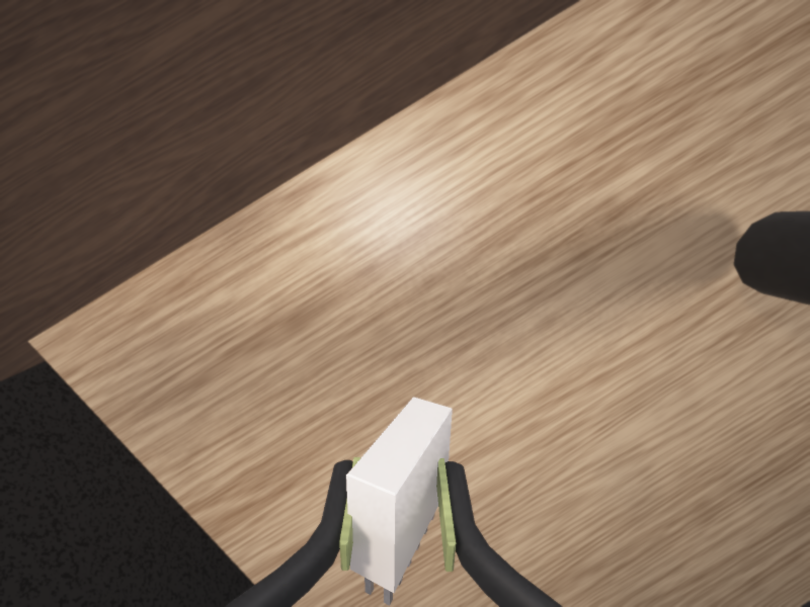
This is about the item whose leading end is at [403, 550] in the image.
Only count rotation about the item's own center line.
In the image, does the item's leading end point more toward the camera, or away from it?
Away
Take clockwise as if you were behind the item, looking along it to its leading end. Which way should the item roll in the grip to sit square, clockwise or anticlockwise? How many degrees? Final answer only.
27° anticlockwise
